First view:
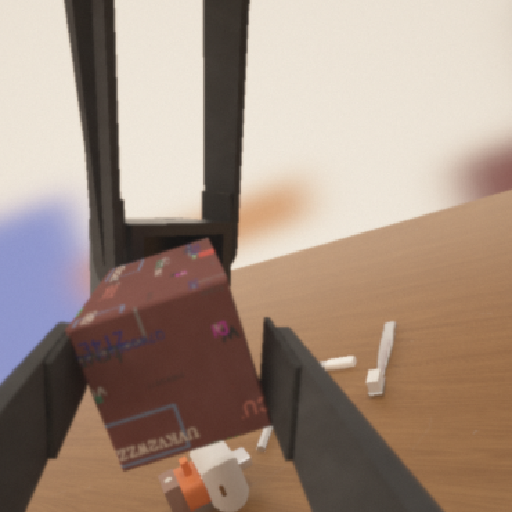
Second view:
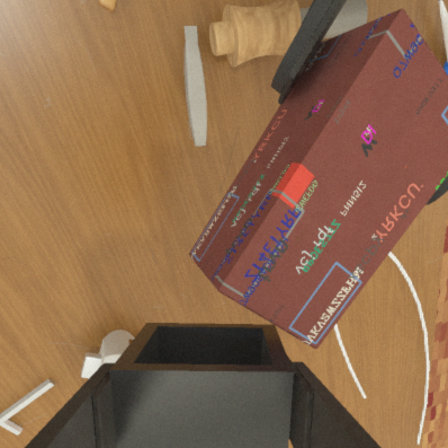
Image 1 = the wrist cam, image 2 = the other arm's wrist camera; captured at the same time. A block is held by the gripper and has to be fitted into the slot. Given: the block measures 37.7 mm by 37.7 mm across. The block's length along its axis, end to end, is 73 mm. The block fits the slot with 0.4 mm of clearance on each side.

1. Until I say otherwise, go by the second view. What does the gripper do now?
Swing the block's back end 33° left and 2° to the near side, pivoting on its leading end. Twist it 20° clockwise, as seen from its back end. Shift the block 1.32 cm left and 0.40 cm to the near side. Then push it straight in.
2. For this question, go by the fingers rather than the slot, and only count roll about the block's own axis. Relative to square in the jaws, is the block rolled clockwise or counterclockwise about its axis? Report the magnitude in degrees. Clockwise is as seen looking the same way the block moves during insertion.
20° counterclockwise
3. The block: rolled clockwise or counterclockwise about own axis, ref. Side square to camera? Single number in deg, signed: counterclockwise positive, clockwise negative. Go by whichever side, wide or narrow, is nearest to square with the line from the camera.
28
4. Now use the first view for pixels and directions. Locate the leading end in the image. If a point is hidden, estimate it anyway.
(175, 300)
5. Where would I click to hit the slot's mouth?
(185, 282)
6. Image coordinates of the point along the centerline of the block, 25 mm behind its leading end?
(174, 319)
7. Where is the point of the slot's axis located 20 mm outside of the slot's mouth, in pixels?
(214, 290)
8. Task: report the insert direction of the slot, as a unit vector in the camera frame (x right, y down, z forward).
[-0.57, -0.17, 0.80]
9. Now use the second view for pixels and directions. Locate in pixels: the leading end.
(249, 300)
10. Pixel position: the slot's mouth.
(207, 343)
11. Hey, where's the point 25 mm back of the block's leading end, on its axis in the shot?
(294, 232)
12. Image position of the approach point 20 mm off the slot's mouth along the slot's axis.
(206, 280)
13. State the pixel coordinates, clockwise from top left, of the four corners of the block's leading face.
(190, 256), (269, 305), (313, 348), (219, 292)
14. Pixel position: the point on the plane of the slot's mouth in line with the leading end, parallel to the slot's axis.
(247, 339)
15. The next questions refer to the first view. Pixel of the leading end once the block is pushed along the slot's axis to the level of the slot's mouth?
(157, 294)
